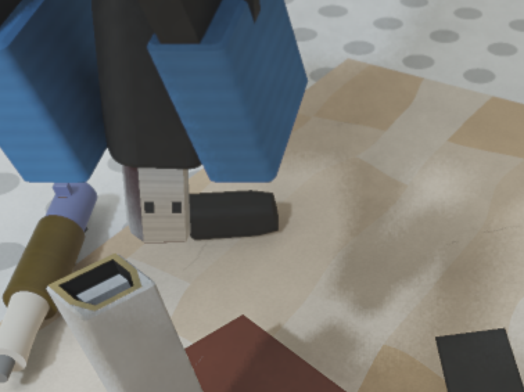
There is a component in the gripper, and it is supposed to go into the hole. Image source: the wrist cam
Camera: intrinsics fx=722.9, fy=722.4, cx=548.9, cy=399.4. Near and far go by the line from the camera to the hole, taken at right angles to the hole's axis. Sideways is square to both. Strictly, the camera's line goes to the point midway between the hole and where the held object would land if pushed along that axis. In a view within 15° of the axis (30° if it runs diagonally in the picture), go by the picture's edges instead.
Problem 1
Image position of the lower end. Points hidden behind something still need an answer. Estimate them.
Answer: x=160, y=232
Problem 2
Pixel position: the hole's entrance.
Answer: x=100, y=283
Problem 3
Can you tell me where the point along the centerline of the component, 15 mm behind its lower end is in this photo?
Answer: x=154, y=133
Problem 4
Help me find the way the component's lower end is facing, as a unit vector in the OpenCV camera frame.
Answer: [-0.25, 0.79, 0.57]
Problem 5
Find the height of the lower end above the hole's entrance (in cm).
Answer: 0.15
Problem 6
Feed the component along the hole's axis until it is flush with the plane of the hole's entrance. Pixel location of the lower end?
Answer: x=164, y=240
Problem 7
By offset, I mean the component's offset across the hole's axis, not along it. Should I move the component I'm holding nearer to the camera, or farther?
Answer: I should move it nearer.
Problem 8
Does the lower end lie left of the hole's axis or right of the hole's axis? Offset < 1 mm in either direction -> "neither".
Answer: Right
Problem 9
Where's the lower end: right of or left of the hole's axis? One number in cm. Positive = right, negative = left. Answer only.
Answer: 1.02
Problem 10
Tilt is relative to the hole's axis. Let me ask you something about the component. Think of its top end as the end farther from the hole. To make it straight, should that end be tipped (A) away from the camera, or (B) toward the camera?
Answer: B
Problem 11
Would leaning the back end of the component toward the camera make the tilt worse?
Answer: No
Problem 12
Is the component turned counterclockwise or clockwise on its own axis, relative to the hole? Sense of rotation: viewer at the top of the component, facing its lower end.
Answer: Clockwise
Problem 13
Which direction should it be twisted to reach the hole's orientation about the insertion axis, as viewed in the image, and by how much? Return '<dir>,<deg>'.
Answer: counterclockwise,22
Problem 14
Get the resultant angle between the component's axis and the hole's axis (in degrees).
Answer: 17
